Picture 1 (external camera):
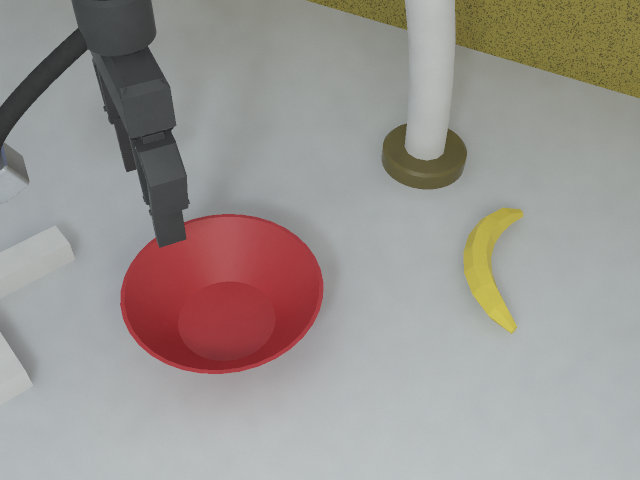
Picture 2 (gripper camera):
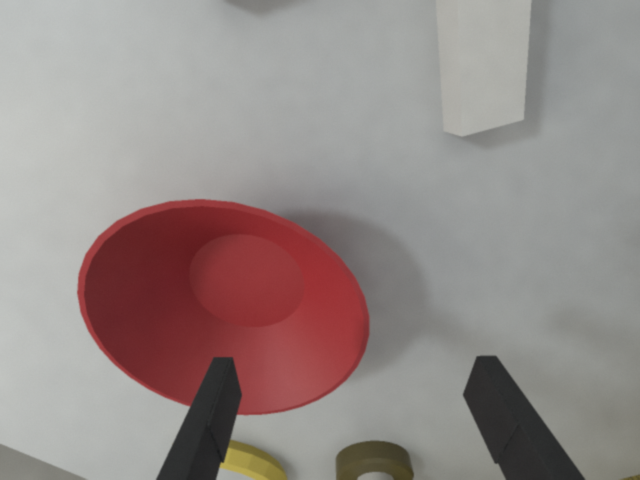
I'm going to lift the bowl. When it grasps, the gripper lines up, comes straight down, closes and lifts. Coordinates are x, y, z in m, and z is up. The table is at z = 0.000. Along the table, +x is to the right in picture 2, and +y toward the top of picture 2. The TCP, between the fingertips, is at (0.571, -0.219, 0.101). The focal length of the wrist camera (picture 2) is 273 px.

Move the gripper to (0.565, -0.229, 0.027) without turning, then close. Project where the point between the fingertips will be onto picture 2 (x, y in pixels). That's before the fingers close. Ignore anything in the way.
(331, 279)

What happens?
It swings in the fingers, since they grip too far from its center of mass.

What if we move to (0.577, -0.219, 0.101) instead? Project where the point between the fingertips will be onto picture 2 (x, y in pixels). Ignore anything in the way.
(366, 376)

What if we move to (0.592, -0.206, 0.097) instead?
(411, 342)

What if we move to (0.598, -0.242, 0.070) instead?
(396, 349)

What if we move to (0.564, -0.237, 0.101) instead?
(332, 404)

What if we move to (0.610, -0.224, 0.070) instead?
(424, 324)

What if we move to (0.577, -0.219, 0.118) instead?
(376, 422)

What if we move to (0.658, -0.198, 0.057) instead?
(526, 266)

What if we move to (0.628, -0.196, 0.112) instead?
(547, 360)
